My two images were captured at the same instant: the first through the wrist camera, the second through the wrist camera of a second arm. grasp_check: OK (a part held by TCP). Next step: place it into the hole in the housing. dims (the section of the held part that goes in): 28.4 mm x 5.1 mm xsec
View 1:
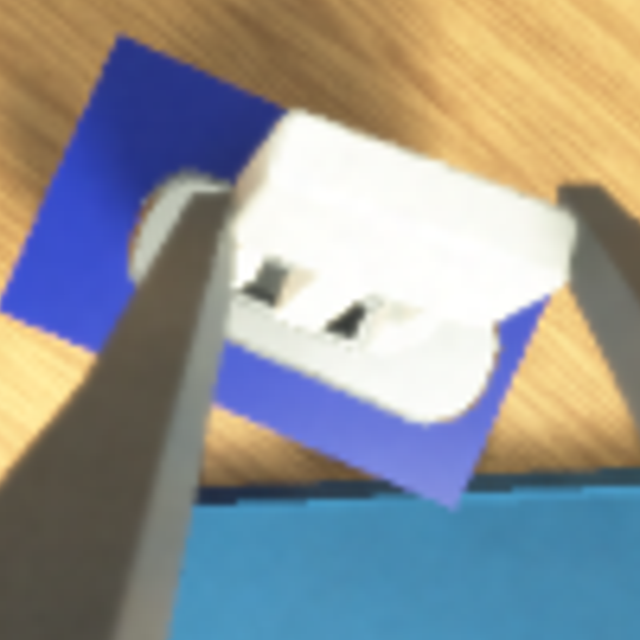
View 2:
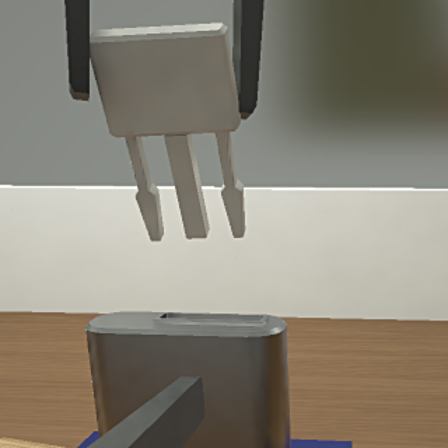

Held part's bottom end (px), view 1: [299, 306]
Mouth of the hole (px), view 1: [270, 284]
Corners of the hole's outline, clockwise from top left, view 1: [186, 225], [369, 306], [353, 343], [170, 262]
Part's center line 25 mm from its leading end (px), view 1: [352, 261]
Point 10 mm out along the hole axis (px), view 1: [275, 291]
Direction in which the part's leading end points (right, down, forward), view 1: [-0.23, 0.26, 0.94]
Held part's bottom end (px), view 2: [198, 235]
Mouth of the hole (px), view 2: [211, 316]
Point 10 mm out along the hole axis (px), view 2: [209, 282]
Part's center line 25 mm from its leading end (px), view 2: [180, 147]
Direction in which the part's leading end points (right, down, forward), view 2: [0.06, 0.78, 0.63]
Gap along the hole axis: 23.1 mm
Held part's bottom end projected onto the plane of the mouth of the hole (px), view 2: [204, 316]
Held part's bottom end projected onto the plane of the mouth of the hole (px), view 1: [284, 289]
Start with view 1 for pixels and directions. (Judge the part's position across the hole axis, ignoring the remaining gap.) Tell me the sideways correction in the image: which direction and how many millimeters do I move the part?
Left, 2.1 mm
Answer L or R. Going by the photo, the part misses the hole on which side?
R
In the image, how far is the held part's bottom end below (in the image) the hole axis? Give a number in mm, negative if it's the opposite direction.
0.7
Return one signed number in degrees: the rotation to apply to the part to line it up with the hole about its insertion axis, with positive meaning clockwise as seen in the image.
5
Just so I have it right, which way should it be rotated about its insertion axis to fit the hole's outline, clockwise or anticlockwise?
Clockwise
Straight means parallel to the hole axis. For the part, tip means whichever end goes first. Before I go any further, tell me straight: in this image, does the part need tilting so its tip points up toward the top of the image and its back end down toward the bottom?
Yes
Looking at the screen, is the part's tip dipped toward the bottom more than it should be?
Yes
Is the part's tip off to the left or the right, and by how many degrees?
The left, 9°
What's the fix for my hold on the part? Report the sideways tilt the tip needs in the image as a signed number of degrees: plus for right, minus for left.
9°
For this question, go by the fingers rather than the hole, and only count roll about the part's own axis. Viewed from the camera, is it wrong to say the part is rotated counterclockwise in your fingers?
Yes
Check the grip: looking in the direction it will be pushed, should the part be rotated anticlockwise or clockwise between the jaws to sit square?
It should be rotated anticlockwise between the jaws.
